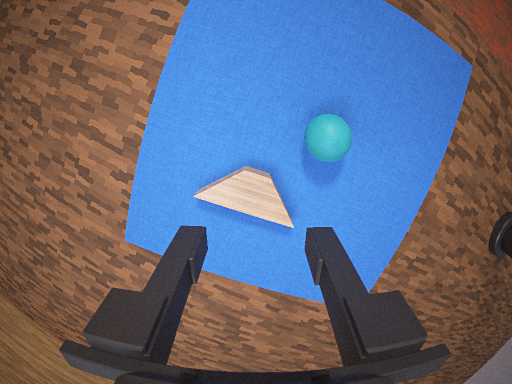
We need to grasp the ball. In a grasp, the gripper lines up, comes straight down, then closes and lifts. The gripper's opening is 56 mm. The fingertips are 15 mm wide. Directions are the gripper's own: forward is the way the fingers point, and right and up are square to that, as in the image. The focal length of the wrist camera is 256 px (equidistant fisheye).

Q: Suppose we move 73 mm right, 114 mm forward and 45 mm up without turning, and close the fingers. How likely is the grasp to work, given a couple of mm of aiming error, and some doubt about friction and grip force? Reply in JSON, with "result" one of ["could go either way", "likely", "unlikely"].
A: {"result": "unlikely"}

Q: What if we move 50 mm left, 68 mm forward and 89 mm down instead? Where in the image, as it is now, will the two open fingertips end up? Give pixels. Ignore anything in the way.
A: (177, 279) and (232, 283)

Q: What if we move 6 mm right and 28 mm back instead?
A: (210, 266) and (327, 266)

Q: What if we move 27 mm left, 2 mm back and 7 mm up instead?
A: (159, 227) and (257, 230)

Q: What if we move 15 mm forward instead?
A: (211, 226) and (301, 226)
